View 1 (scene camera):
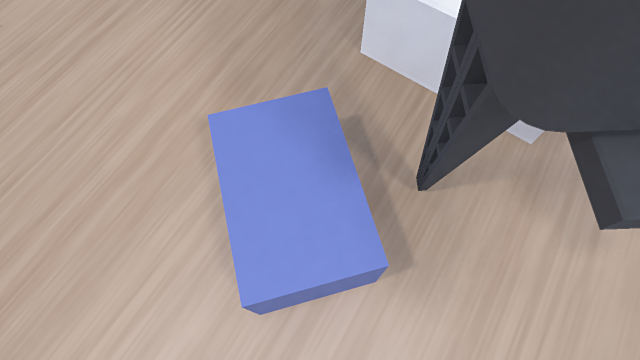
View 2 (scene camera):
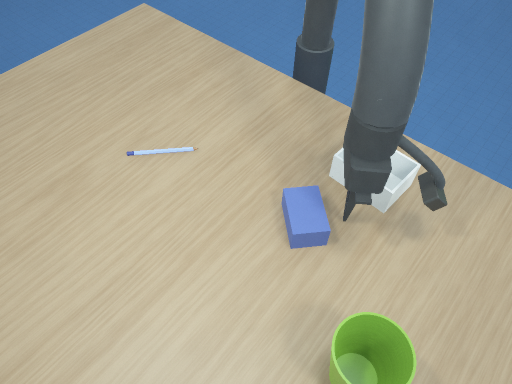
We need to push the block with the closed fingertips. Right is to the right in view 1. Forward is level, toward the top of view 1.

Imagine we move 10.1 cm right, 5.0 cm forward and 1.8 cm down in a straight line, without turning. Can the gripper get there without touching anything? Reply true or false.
false
